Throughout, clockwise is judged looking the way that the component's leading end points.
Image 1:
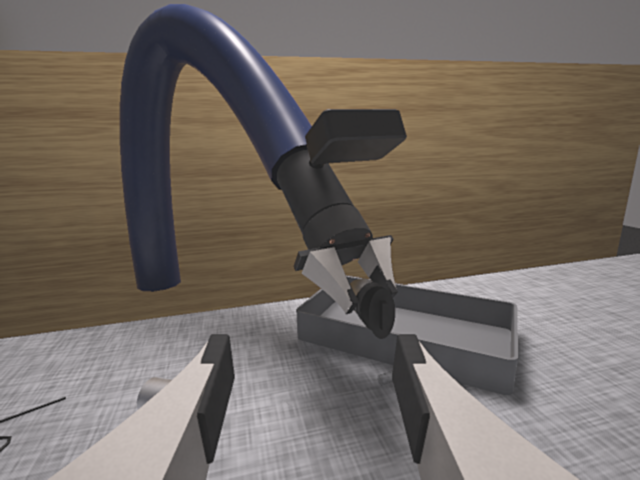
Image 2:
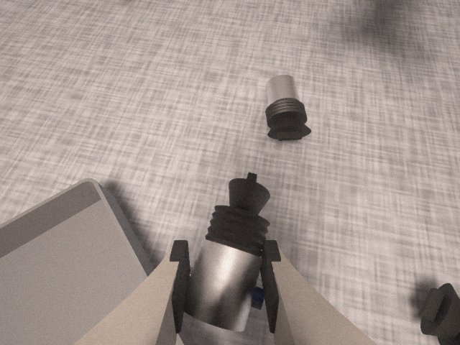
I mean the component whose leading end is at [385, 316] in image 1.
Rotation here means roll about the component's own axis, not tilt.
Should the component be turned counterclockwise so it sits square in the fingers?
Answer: no
